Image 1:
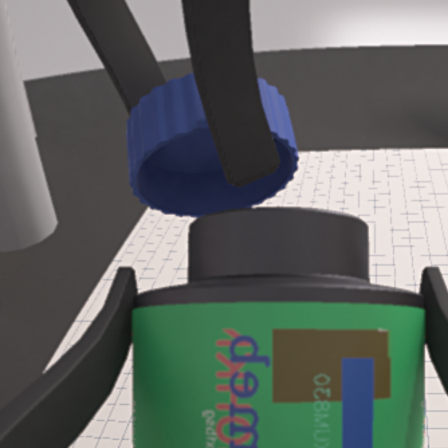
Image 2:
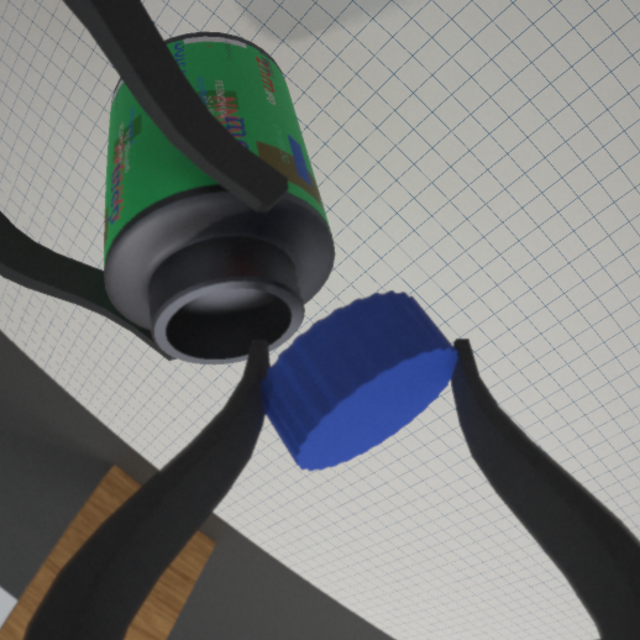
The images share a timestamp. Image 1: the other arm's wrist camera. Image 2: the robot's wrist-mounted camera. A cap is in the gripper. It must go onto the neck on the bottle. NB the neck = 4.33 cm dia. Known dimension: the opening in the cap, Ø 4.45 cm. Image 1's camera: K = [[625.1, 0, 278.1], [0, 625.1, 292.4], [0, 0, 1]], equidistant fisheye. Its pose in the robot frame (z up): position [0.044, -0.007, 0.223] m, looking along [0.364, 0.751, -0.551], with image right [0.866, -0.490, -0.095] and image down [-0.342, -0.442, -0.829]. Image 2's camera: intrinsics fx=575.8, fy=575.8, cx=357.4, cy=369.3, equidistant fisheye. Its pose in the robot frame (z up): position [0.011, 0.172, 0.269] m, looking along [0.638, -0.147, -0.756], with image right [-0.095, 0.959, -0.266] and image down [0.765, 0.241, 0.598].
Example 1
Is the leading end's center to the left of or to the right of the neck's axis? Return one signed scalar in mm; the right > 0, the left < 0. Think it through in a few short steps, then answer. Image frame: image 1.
Leading end at [215, 176], neck at [278, 225]
Gap along the axis ≈ 18.5 mm
Pushed straight on, it lands at [213, 241]
Its miss has a component of 64.3 px to the left
Scale that way ≈ 3.88 px/mm
Offset = 64.3 / 3.88 = 16.6 mm
Final answer: -16.6
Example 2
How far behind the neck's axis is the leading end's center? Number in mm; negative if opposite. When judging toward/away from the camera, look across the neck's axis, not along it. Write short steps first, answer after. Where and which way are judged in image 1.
Image 1: leading end at [215, 176], neck at [278, 225]
Image 2: leading end at [341, 357], neck at [229, 327]
Let g be the gap along the axis, d the offset away from image 1's camera, and s the offset to the right in image 1
s ≈ -16.6 mm
In image 1 it looks 14.0 mm out along the axis: 0.98 g - 0.2 d - 0.01 s = 14.0
In image 2 it looks 27.0 mm across the axis (right is positive): 0.92 d - 0.4 s = 27.0
Solving: g = 18.6 mm, d = 22.1 mm
Final answer: 22.1
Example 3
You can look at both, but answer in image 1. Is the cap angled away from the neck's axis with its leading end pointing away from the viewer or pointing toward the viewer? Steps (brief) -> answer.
Leading end at [215, 176]
10 mm back along its center line: [210, 147]
If it were straight, that would be at [215, 142]
The difference has a component of 3.0 px away from the viewer
At about 1.12 px/mm, that's 3.0 / 1.12 = 2.7 mm
Its rear end leans asin(2.7 / 10) = 16° that way, so its leading end points toward the viewer
Final answer: Toward
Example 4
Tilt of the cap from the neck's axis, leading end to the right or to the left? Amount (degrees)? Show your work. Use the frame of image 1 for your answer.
Leading end at [215, 176]
10 mm back along its center line: [210, 147]
If it were straight, that would be at [215, 142]
The difference has a component of 5.6 px to the left
At about 3.48 px/mm, that's 5.6 / 3.48 = 1.6 mm
Its rear end leans asin(1.6 / 10) = 9° that way, so its leading end points to the right
Final answer: 9° right
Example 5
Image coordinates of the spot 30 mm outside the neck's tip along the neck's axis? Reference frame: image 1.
[278, 109]
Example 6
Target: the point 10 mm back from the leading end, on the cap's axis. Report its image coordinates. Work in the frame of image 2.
[362, 387]
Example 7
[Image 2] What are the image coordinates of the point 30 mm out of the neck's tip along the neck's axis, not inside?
[246, 427]
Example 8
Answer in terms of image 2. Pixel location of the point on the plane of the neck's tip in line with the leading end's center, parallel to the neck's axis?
[325, 299]
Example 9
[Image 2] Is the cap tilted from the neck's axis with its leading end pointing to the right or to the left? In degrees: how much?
18° left
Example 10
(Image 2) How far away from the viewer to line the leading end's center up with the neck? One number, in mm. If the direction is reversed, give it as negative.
3.6
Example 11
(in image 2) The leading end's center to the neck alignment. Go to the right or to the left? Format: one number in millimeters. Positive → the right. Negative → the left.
-27.5
